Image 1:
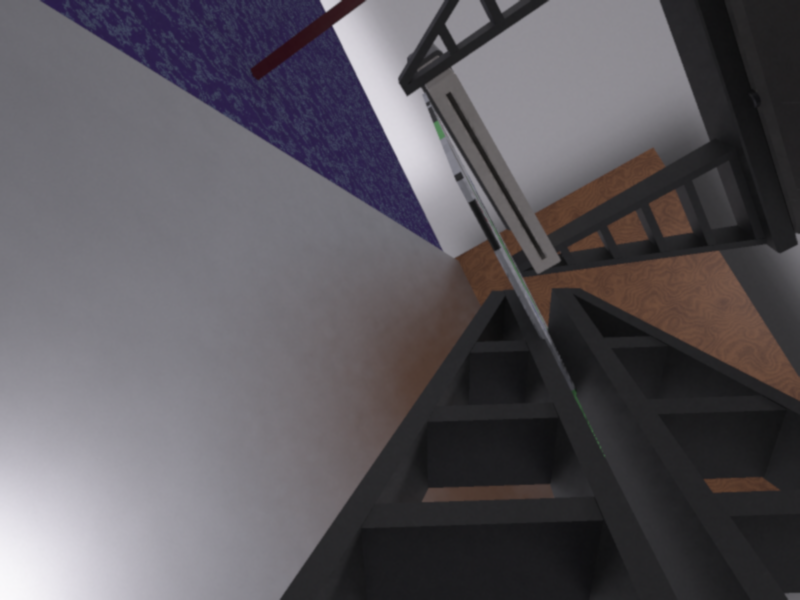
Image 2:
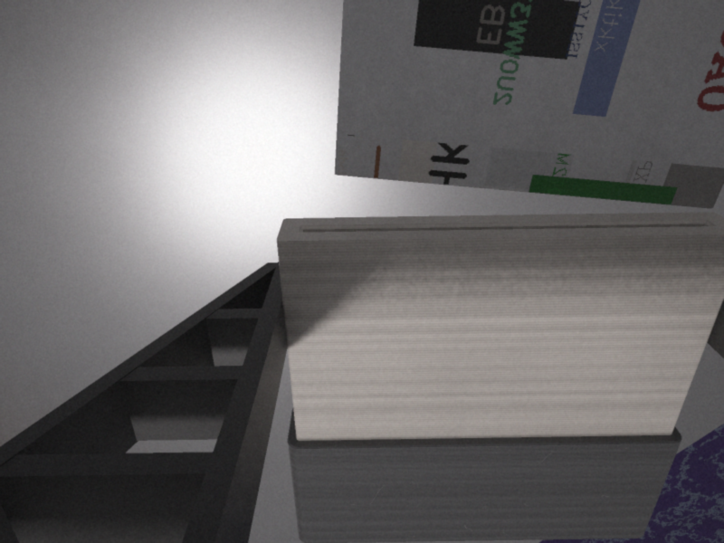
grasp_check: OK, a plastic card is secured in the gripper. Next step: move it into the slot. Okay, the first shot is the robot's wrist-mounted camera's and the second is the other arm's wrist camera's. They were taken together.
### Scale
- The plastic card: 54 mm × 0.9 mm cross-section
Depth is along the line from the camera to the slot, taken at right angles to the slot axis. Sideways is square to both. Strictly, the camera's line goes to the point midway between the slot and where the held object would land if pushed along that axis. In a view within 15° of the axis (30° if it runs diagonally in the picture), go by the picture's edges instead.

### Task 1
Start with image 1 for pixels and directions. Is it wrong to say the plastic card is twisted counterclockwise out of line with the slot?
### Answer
Yes
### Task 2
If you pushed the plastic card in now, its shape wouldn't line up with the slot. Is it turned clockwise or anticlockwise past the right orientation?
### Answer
It's turned clockwise past it.
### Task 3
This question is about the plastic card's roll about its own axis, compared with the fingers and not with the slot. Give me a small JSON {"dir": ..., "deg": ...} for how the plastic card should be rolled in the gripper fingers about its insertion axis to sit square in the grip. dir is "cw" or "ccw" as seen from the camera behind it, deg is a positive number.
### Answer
{"dir": "cw", "deg": 28}
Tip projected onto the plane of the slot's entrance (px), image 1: (472, 185)
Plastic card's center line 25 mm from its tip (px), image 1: (487, 217)
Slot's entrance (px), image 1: (500, 183)
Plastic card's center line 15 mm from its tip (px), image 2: (548, 80)
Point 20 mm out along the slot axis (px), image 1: (518, 210)
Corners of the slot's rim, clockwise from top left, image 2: (310, 226), (698, 220), (704, 225), (309, 230)
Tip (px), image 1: (473, 188)
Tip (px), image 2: (522, 191)
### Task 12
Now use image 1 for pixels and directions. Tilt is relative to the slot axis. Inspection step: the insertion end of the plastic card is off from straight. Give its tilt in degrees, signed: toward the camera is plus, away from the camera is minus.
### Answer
-5°
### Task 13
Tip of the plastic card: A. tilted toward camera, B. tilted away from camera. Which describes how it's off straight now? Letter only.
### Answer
B
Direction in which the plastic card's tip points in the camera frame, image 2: [-0.08, 0.88, 0.48]
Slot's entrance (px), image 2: (505, 225)
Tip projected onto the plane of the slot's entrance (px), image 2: (519, 207)
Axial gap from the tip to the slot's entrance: 2.5 mm
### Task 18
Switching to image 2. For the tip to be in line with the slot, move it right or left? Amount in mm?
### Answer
1.5 mm left
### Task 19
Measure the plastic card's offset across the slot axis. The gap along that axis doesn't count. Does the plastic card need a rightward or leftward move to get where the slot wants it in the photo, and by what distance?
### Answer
Leftward, 1.5 mm
